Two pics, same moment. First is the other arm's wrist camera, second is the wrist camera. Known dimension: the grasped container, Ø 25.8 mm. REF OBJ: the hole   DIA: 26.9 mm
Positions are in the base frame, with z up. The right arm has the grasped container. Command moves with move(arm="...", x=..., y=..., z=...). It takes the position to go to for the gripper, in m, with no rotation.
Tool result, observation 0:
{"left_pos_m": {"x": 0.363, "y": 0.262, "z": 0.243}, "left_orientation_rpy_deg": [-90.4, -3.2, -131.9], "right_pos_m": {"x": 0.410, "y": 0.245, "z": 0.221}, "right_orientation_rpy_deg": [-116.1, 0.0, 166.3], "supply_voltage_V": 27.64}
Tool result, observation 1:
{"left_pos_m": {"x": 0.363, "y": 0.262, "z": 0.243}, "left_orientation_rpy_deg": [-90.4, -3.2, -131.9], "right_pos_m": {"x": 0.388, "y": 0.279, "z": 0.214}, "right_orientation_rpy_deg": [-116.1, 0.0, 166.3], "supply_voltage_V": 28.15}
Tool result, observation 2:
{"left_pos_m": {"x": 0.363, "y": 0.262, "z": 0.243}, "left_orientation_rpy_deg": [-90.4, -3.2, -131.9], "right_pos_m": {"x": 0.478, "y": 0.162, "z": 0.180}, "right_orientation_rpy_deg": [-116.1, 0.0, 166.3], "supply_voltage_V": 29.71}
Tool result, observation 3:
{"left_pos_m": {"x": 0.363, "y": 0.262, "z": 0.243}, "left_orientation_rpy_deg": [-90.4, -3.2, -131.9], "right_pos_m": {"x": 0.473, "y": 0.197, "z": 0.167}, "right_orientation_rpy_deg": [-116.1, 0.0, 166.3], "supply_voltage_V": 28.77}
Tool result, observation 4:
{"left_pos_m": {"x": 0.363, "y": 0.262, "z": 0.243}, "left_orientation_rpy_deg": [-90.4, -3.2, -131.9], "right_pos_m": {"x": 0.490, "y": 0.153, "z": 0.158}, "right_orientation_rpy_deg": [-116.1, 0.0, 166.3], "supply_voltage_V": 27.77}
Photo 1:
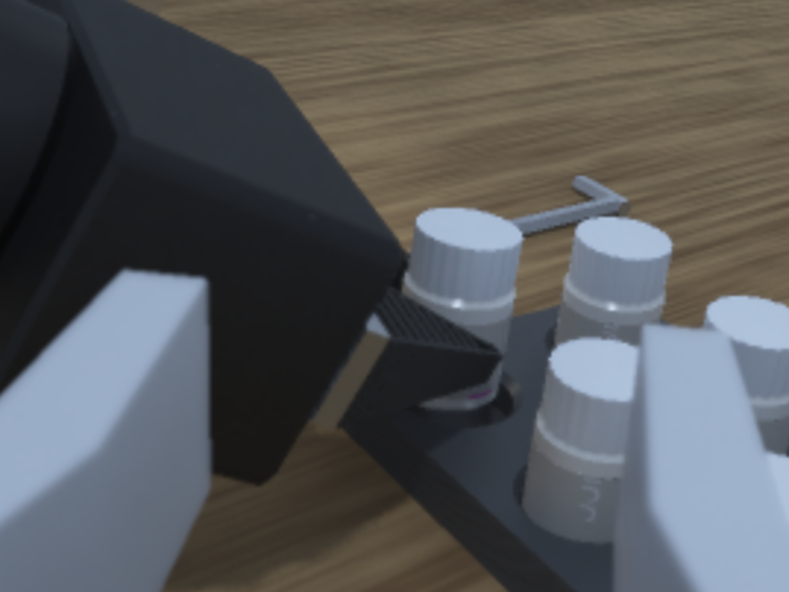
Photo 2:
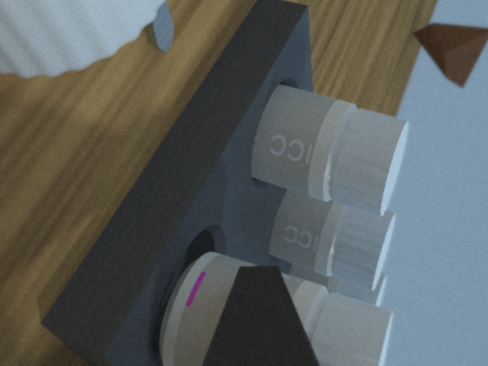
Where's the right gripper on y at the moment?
0.153
